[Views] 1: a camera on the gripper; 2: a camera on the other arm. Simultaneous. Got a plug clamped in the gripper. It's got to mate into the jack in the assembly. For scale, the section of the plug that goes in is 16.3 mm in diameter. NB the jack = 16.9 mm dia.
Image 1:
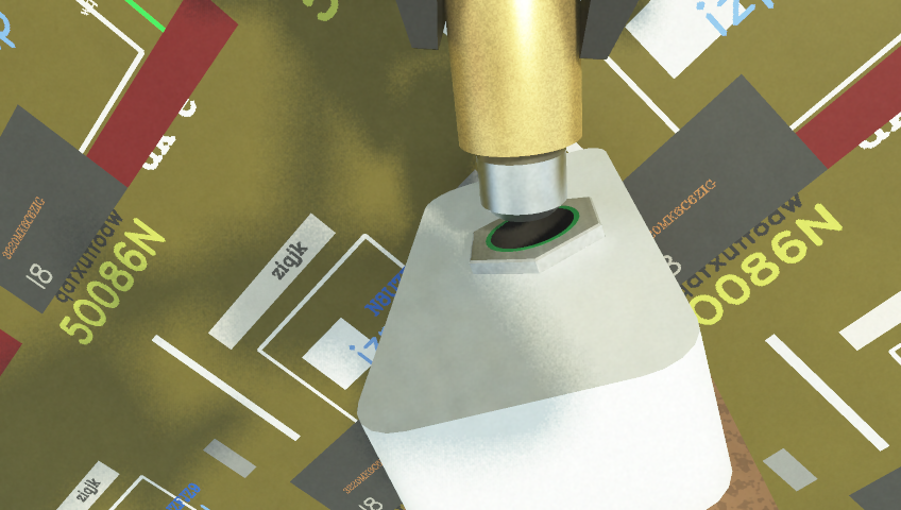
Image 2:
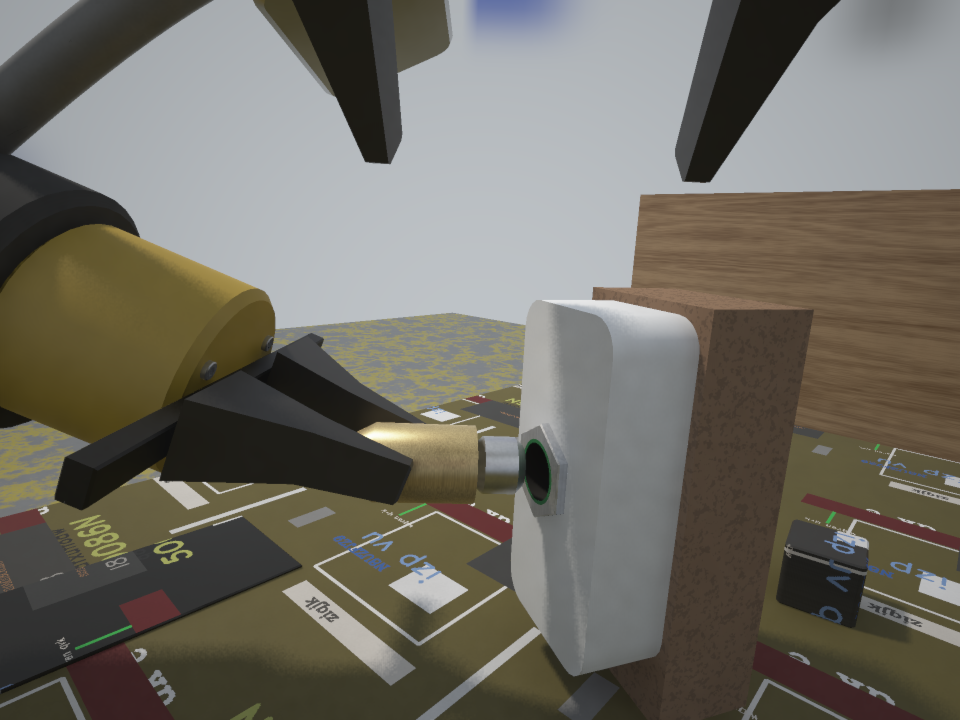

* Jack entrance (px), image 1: (531, 227)
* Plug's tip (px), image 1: (524, 209)
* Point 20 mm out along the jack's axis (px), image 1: (500, 131)
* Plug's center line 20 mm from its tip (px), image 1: (517, 104)
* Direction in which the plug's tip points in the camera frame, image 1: [0.11, 0.89, 0.44]
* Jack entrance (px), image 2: (536, 471)
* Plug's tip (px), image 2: (521, 465)
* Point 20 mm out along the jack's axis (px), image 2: (471, 478)
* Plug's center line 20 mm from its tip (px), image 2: (452, 463)
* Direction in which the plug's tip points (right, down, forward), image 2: [0.99, 0.05, 0.11]
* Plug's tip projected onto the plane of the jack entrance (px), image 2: (537, 464)
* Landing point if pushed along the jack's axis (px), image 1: (531, 232)

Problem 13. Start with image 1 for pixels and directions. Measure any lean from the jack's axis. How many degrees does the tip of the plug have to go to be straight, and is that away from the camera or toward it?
3°, toward the camera

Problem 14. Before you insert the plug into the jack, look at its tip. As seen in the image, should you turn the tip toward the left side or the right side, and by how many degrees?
The right side, 14 degrees

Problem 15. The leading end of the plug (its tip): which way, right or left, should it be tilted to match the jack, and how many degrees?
Right, 14°

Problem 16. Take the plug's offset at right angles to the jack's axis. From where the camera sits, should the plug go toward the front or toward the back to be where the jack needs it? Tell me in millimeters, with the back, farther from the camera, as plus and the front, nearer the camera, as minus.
+2.3 mm
